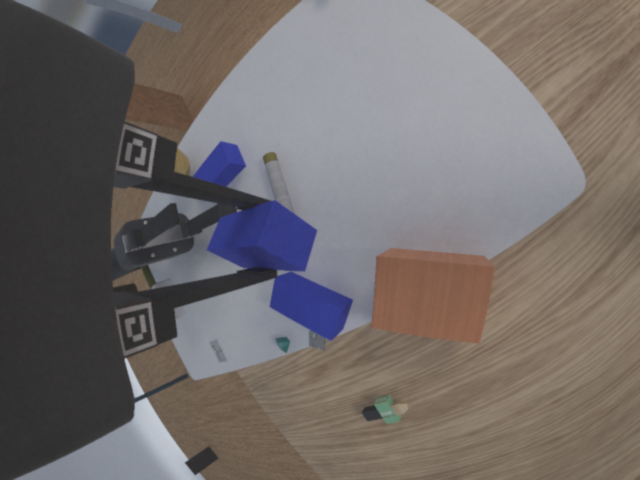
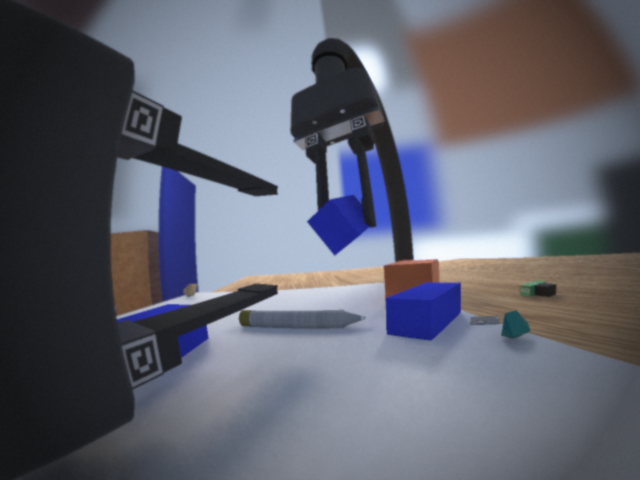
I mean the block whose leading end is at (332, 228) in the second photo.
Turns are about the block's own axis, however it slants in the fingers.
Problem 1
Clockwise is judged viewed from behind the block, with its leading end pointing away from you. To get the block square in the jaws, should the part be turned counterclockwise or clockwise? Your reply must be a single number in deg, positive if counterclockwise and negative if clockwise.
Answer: 26
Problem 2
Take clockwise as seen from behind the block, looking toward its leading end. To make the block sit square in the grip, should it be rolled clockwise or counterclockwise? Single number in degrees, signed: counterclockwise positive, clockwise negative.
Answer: 26
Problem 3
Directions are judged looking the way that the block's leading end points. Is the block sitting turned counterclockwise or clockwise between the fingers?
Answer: Clockwise
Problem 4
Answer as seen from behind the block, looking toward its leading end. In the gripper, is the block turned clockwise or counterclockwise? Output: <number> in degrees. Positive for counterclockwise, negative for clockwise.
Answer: -26
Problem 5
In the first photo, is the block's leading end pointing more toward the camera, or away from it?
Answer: Away
